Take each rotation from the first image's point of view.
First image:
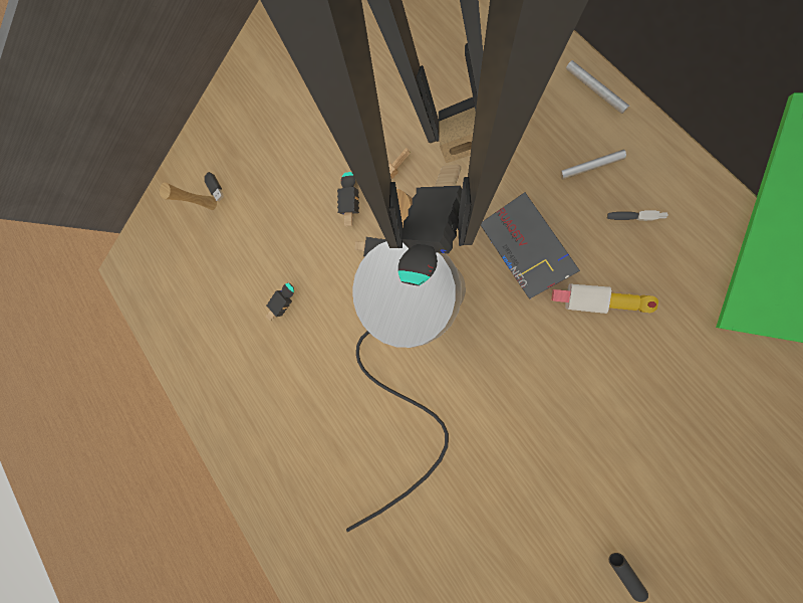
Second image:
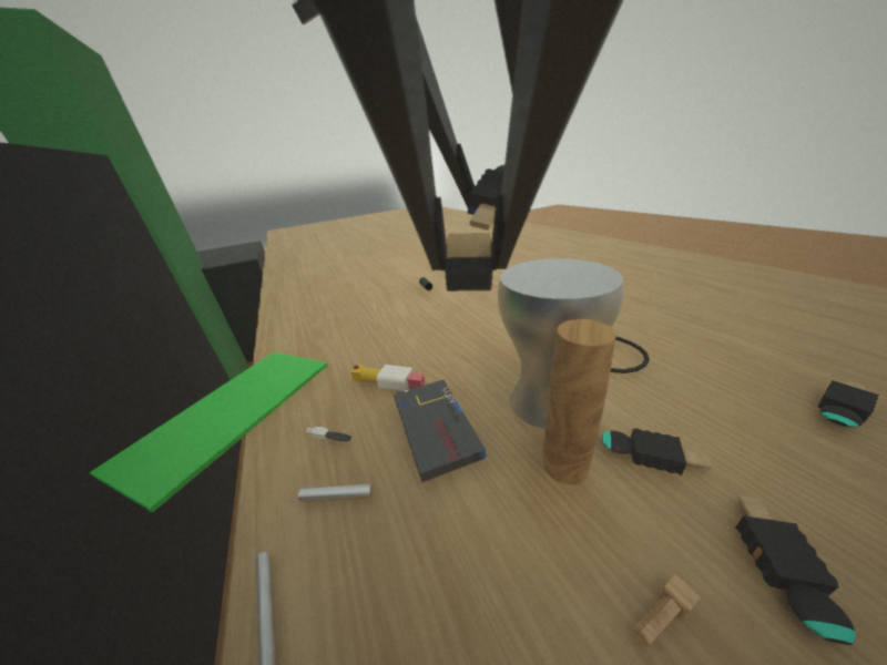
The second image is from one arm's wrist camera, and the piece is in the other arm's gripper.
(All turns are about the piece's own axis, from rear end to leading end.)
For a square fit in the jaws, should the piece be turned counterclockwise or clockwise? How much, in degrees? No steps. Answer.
Clockwise, 24°
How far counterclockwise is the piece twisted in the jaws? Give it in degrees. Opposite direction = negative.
24
